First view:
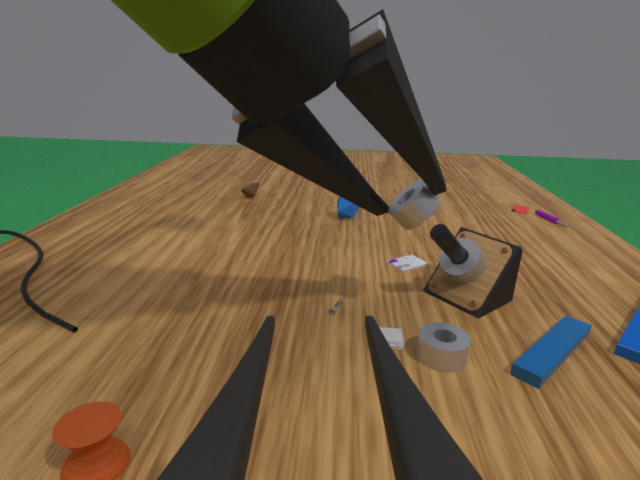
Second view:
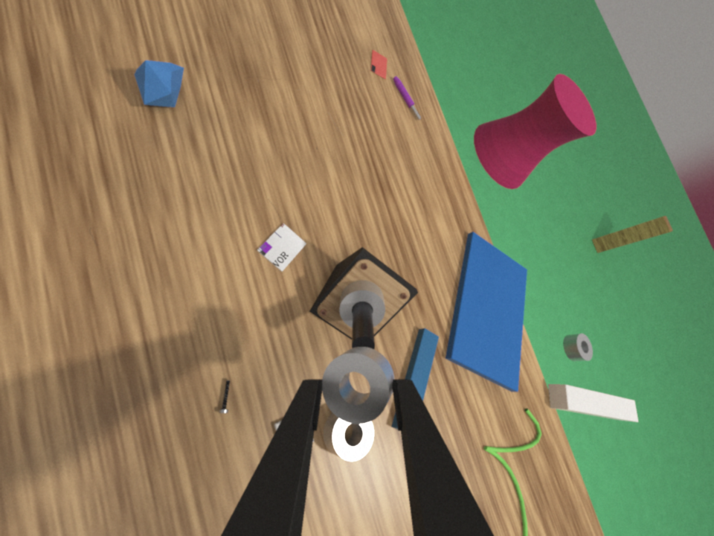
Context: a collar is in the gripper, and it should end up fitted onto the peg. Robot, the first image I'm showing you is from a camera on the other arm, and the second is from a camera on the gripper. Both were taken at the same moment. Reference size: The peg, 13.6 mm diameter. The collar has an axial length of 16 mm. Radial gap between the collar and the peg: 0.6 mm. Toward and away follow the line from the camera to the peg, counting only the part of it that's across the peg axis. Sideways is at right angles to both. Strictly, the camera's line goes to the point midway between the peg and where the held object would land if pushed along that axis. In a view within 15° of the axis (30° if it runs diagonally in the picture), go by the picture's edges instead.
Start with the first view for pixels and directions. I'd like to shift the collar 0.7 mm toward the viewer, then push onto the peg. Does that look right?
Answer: Not yet. Tilt the collar's tail end 3 degrees to the right and 30 degrees toward the viewer, pivoting on its leading end. Then make that move, and slide it straight on.
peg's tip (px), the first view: (438, 232)
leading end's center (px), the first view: (421, 213)
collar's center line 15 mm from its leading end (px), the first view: (407, 197)
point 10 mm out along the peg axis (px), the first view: (432, 225)
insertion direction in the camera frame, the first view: [0.58, 0.45, 0.68]
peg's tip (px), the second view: (363, 346)
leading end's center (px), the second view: (363, 378)
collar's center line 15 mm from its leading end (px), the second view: (355, 387)
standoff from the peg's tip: 27.4 mm
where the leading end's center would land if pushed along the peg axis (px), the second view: (362, 345)
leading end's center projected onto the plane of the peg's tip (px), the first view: (437, 231)
